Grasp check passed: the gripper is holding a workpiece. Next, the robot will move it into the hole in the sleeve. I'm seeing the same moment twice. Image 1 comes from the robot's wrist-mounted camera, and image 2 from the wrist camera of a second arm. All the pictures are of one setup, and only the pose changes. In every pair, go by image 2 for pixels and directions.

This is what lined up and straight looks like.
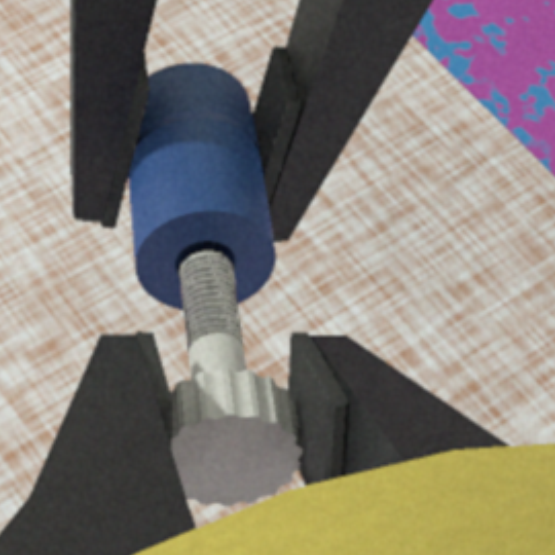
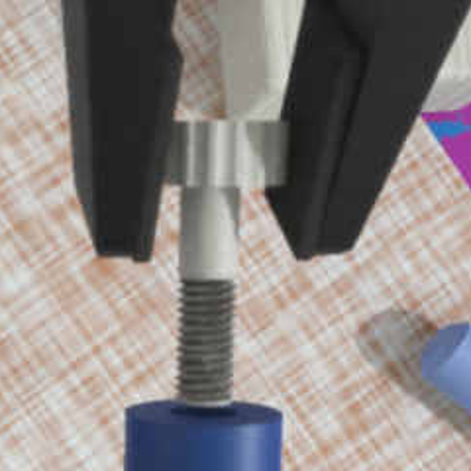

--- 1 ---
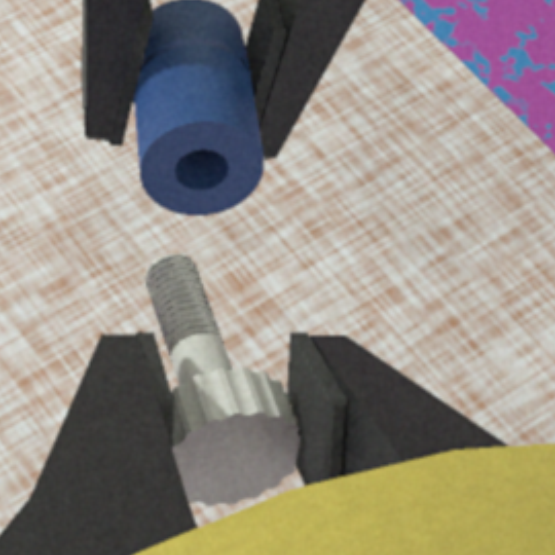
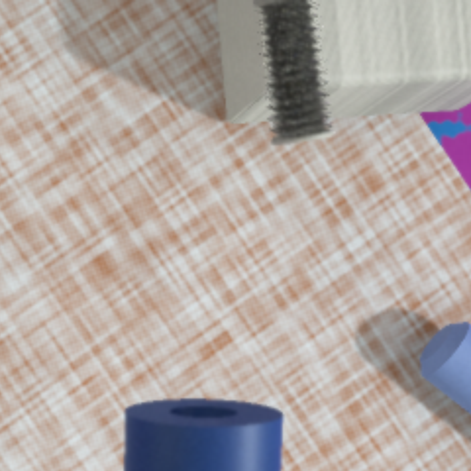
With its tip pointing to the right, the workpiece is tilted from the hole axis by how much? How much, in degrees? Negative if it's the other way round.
+9
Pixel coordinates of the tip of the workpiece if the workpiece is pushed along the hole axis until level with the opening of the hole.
[290, 424]
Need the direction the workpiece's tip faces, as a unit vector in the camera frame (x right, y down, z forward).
[0.17, 0.96, 0.23]
